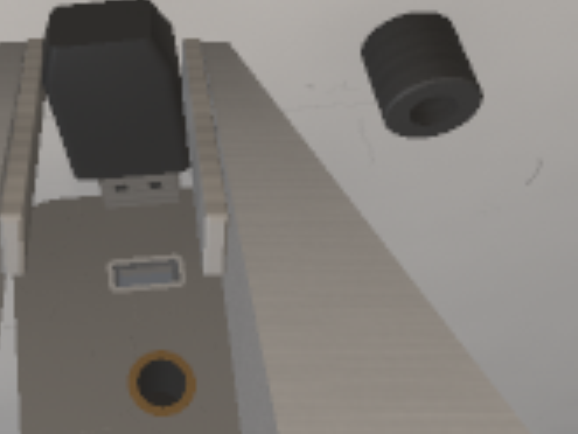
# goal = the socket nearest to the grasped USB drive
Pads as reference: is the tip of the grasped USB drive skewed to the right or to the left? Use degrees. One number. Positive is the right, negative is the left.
9
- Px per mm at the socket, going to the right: 5.4
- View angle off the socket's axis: 28°
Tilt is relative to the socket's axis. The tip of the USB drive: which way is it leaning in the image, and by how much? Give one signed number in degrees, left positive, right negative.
-9°
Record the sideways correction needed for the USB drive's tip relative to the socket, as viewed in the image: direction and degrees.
Left, 9°
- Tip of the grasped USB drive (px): [143, 193]
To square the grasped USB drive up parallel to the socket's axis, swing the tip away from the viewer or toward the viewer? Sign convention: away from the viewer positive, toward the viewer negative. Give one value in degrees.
-1
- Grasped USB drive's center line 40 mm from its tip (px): [101, 30]
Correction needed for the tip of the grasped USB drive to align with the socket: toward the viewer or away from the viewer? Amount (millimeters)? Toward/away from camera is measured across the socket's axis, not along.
Away, 4 mm
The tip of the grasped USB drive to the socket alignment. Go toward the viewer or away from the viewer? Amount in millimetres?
Away, 4 mm
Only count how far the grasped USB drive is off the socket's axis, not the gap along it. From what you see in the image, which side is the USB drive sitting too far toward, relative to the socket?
The left
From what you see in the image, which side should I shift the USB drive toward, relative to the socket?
The right
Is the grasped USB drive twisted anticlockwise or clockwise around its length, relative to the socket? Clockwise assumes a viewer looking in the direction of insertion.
Clockwise
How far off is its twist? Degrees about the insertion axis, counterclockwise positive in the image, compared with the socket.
-6
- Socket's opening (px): [146, 273]
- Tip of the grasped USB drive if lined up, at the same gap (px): [151, 174]
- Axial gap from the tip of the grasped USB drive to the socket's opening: 33 mm
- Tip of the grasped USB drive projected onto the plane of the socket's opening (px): [138, 291]
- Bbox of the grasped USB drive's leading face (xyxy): [105, 178, 181, 209]
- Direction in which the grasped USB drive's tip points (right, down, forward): [0.16, 0.64, 0.75]
